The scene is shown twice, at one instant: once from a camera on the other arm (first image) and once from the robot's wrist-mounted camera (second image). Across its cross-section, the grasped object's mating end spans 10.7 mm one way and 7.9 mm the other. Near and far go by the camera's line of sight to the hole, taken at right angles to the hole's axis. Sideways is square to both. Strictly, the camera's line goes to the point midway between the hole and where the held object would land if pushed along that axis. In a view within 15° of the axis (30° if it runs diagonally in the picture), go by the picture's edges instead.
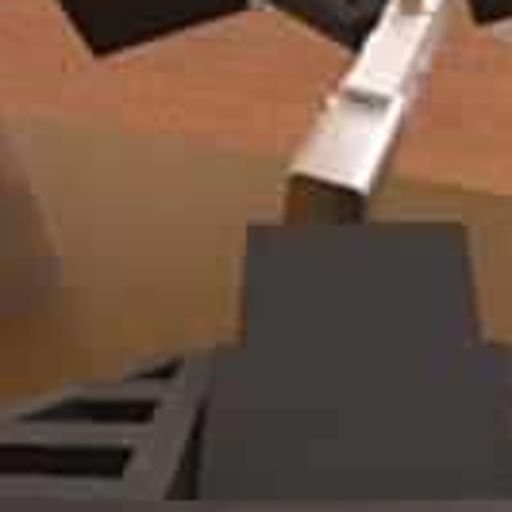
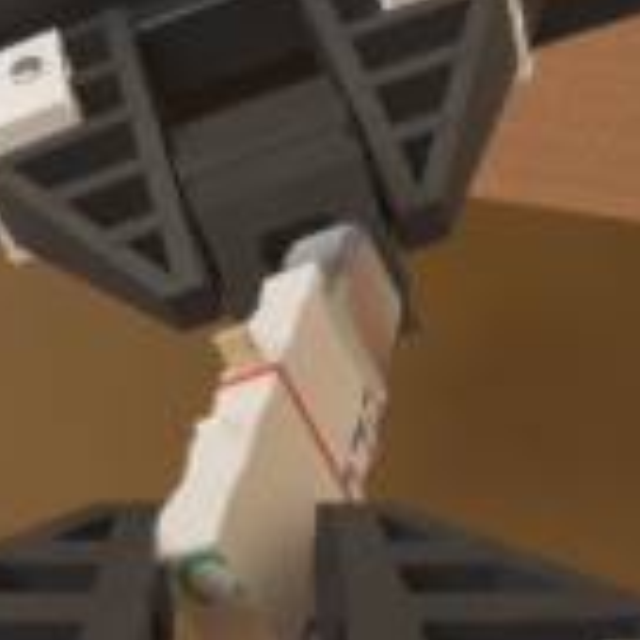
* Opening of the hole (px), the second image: (310, 272)
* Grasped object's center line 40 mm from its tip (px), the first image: (420, 20)
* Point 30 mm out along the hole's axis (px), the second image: (353, 393)
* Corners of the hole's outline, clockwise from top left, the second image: (256, 239), (331, 212), (363, 305), (291, 331)
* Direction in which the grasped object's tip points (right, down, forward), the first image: [-0.31, 0.64, -0.70]

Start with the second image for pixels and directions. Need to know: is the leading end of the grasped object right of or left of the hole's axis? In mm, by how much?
Right, 3 mm

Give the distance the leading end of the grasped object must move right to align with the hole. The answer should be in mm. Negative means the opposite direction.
-3
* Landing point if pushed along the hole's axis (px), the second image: (333, 246)
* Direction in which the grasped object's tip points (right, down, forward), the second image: [0.26, -0.53, 0.81]
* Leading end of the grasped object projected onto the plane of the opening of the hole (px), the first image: (320, 294)

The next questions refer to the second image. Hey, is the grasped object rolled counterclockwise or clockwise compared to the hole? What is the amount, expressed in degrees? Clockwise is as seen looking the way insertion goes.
Counterclockwise, 8°

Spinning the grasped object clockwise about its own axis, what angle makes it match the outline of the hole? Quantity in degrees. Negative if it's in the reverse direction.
8
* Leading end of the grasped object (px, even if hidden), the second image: (346, 277)
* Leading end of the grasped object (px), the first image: (321, 220)
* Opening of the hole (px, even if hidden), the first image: (356, 308)

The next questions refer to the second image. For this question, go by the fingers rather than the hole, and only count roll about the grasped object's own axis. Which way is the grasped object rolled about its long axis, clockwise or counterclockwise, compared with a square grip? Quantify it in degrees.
Counterclockwise, 28°

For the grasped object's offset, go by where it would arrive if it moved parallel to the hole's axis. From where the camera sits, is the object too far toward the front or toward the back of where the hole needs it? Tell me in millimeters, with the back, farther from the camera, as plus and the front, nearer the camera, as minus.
-2 mm

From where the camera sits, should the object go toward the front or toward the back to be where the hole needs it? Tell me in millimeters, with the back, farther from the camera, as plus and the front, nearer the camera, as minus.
+2 mm
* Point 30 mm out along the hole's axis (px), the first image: (351, 110)
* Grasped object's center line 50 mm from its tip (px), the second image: (232, 625)

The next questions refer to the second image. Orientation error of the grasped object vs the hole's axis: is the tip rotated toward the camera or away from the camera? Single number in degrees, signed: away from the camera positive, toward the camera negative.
-1

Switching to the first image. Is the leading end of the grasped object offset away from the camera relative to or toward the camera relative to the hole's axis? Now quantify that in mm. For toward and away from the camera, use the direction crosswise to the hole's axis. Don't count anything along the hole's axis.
Toward, 2 mm

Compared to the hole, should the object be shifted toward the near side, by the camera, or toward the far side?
Toward the far side, 2 mm.
